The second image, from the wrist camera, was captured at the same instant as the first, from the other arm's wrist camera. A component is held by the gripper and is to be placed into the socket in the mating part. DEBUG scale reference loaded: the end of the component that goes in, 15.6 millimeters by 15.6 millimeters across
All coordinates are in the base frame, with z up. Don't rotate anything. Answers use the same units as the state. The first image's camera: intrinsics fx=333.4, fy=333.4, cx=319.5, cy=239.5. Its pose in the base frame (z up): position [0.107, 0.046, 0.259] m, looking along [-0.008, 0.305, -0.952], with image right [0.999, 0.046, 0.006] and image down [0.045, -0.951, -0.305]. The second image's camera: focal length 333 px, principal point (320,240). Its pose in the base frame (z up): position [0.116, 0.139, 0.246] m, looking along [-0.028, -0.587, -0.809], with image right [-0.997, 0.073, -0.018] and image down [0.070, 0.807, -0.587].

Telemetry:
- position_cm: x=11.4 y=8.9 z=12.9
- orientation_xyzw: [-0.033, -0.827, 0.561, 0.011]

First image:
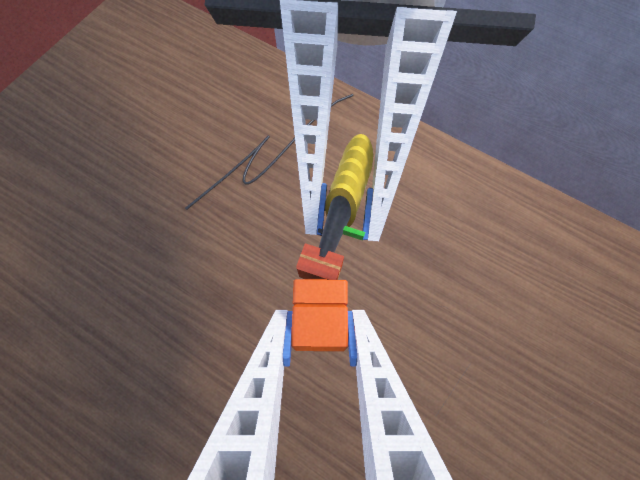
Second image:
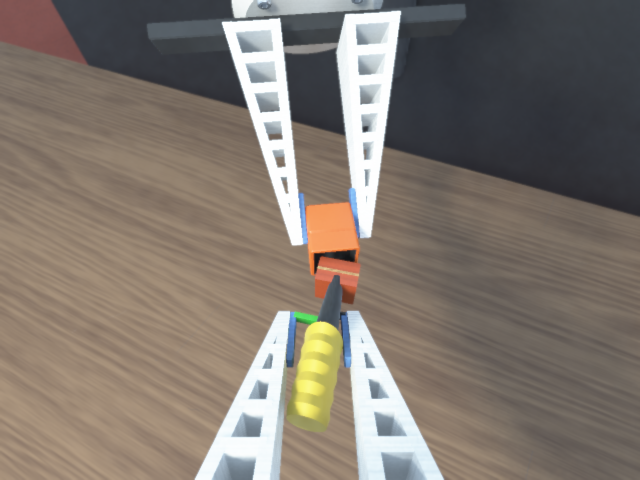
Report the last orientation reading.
[-0.033, -0.827, 0.561, 0.011]
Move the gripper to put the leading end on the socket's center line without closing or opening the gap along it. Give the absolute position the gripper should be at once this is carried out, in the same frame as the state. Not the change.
x=11.6 y=8.9 z=13.1
